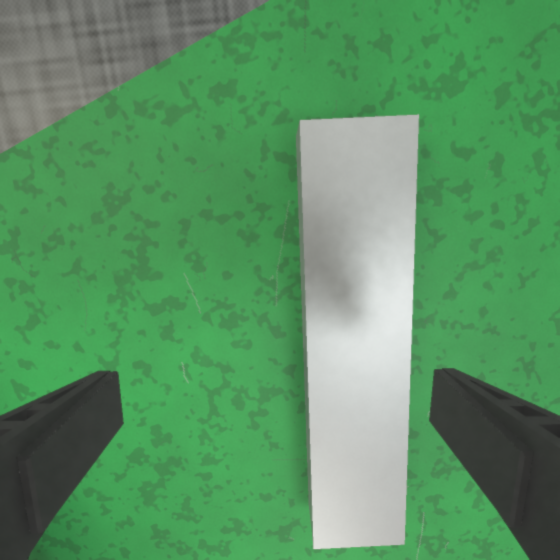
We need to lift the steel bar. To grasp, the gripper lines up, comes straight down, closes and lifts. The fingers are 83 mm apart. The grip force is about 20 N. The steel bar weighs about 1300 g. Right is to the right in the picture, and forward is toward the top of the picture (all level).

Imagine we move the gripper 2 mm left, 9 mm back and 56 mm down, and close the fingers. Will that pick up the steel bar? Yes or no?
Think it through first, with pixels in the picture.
Open fingertips: (179, 346) and (365, 345)
Their height above the table: 7 mm
Way in: a finger hits the steel bar at (377, 342).
Answer: No

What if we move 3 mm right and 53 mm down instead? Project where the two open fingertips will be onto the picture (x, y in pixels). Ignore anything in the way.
(186, 329) and (378, 328)

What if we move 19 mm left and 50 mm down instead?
(132, 332) and (329, 331)

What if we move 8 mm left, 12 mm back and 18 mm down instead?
(126, 398) and (376, 396)

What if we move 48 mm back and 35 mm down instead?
(174, 457) and (378, 455)
